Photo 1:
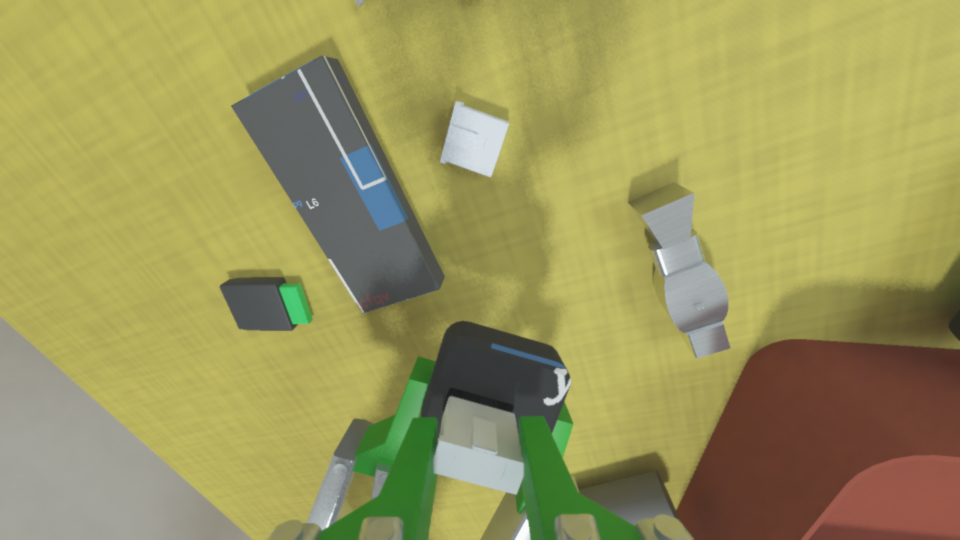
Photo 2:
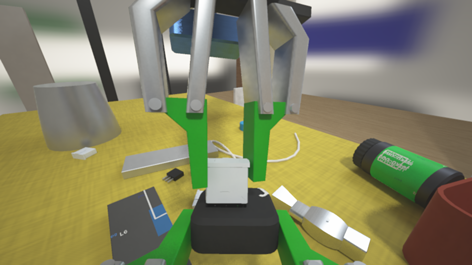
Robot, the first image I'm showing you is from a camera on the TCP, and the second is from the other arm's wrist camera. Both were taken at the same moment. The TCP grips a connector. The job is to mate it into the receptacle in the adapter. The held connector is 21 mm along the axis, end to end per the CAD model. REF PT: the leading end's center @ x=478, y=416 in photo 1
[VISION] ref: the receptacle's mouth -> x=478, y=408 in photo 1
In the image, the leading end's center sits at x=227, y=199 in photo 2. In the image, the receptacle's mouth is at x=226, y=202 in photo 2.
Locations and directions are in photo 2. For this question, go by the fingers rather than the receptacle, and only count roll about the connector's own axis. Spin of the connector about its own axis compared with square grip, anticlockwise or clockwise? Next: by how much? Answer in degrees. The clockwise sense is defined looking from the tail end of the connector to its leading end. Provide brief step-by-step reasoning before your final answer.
Across its leading end, its midline runs from x=207, y=199 to x=247, y=199
Square in the fingers, that would run from x=206, y=202 to x=245, y=196
So it's rolled about 17° clockwise
Answer: 17° clockwise

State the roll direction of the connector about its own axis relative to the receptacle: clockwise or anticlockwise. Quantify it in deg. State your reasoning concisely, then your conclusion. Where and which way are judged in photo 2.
Across its leading end, its midline runs from x=207, y=199 to x=247, y=199
Matched to the receptacle, that would run from x=207, y=199 to x=247, y=199
So it's rolled about 0°
Answer: 0°

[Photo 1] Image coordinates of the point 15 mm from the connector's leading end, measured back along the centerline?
x=478, y=450

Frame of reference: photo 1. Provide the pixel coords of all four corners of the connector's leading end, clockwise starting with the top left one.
x=449, y=395, x=515, y=413, x=507, y=437, x=441, y=419

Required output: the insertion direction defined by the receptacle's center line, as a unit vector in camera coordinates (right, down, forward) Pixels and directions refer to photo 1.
[0.00, -0.18, 0.98]

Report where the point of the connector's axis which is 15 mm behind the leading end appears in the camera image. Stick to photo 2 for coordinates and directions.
x=227, y=171

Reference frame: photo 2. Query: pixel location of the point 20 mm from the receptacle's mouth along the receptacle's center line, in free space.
x=226, y=166

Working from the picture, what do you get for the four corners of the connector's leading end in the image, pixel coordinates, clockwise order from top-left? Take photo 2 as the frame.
x=208, y=195, x=246, y=195, x=247, y=203, x=205, y=203

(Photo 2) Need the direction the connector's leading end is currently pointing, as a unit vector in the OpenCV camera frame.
[-0.01, 0.99, 0.11]

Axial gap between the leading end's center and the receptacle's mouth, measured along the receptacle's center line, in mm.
2.6 mm

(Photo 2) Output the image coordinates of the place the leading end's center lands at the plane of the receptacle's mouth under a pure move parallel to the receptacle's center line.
x=227, y=204

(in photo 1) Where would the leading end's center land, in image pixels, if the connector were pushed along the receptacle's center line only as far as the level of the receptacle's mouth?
x=478, y=411
